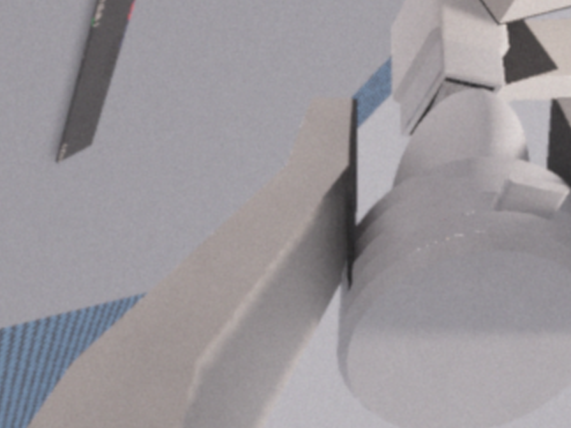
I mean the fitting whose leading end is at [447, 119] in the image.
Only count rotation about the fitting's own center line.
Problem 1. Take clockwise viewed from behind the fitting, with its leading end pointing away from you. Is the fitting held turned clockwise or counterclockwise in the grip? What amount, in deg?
17° clockwise
